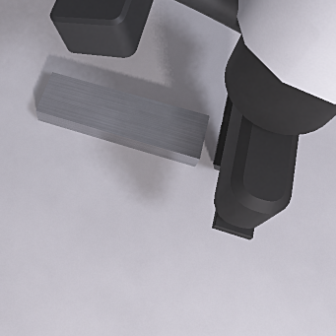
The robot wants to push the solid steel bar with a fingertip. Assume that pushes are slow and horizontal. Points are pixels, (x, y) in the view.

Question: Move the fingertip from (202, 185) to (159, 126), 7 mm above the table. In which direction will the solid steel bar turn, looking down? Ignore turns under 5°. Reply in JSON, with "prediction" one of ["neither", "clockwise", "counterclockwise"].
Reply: {"prediction": "counterclockwise"}
